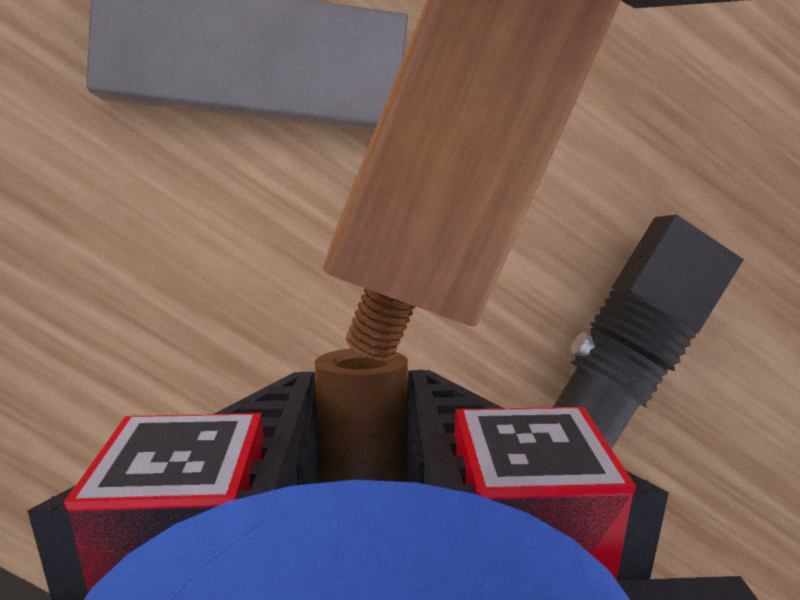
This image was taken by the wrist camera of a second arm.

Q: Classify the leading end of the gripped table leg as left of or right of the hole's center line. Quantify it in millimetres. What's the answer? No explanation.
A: 1 mm right
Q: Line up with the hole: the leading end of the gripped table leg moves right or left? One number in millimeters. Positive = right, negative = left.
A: -1
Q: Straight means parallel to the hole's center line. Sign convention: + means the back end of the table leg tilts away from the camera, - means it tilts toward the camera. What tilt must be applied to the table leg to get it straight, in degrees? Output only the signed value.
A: +12
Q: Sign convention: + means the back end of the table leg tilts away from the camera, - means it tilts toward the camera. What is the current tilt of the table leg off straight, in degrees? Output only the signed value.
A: -12
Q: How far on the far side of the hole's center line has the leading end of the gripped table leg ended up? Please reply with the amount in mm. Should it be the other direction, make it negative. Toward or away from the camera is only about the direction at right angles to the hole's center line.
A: -14
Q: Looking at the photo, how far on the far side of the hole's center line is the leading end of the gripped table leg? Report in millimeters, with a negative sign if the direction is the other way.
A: -14
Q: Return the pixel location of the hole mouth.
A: [361, 360]
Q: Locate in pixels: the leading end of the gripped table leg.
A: [369, 347]
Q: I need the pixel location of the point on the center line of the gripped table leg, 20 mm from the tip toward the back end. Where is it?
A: [420, 225]
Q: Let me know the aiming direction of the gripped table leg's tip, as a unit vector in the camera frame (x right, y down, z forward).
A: [-0.37, 0.87, 0.34]
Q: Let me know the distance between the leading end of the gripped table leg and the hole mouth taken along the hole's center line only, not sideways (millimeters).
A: 6
